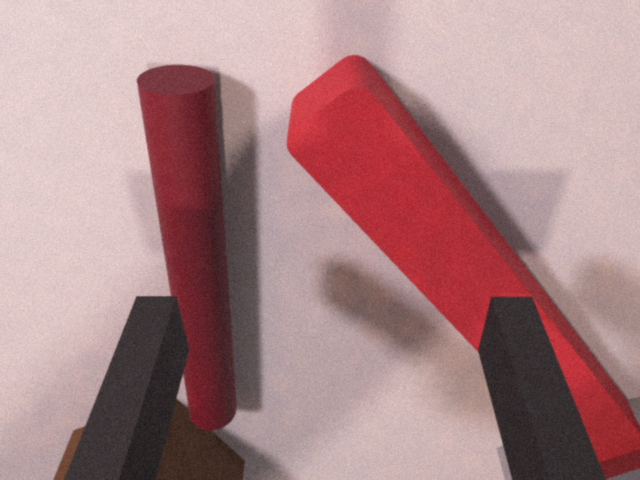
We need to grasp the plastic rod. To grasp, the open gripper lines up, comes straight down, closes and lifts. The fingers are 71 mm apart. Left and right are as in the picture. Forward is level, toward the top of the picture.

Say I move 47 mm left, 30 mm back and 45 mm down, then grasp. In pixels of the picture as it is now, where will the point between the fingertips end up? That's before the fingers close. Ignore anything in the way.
(191, 284)

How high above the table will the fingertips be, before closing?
10 mm

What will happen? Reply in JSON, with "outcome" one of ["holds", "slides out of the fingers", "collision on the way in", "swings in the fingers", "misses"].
{"outcome": "holds"}

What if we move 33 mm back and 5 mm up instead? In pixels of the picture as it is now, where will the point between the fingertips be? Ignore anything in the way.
(330, 424)

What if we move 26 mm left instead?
(221, 322)

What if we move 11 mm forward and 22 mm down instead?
(333, 229)

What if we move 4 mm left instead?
(314, 323)

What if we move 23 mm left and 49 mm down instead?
(256, 204)
